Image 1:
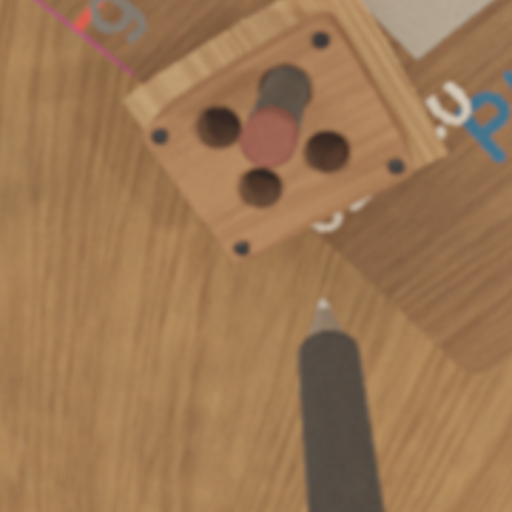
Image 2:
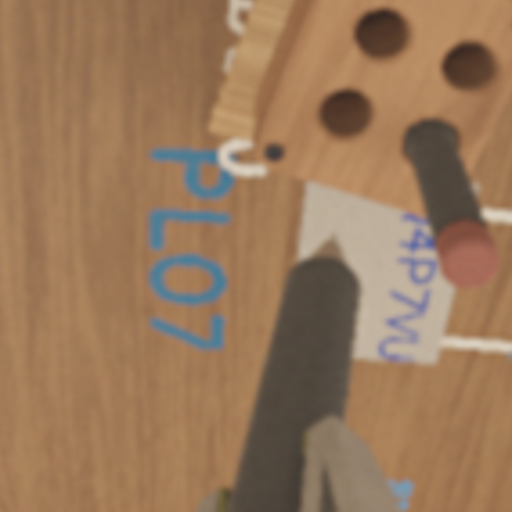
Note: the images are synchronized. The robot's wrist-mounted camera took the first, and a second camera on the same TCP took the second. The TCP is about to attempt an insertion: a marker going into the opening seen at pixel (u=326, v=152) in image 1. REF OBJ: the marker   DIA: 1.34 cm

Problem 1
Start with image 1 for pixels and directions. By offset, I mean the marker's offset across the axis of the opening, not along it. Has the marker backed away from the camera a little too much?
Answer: Yes

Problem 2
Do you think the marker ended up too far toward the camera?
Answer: No

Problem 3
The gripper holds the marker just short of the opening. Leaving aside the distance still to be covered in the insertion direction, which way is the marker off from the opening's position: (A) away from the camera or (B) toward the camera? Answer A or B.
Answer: A

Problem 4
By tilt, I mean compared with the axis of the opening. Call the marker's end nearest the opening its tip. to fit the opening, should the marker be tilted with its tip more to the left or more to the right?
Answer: right

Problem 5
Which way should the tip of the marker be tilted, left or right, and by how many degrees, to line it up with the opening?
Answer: Right, 5 degrees

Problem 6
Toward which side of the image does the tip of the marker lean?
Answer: Left

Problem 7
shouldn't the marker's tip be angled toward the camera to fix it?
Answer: no

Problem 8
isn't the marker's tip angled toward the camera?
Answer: yes

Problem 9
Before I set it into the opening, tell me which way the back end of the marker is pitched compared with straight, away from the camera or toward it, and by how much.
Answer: Away from the camera by 7°
